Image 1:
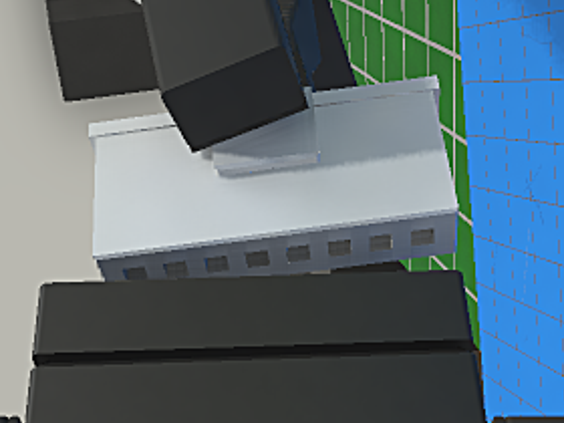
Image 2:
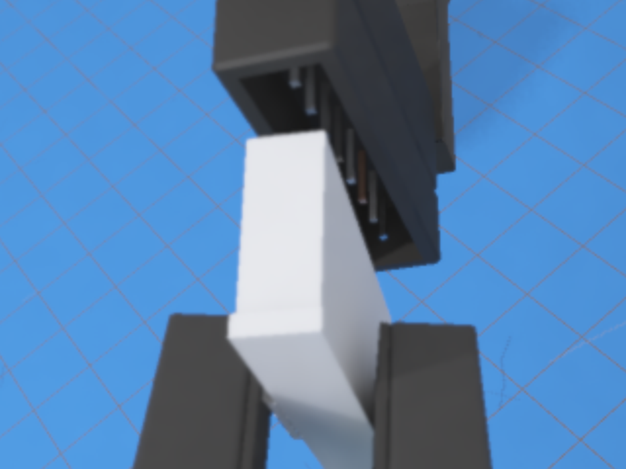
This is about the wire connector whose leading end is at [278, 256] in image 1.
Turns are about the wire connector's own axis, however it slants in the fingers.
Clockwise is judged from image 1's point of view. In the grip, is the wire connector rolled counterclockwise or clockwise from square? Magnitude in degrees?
Clockwise, 12 degrees
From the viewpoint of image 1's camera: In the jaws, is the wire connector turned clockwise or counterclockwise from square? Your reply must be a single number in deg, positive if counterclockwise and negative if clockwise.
-12
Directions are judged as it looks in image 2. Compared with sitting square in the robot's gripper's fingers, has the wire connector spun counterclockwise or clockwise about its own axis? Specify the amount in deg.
Counterclockwise, 12 degrees
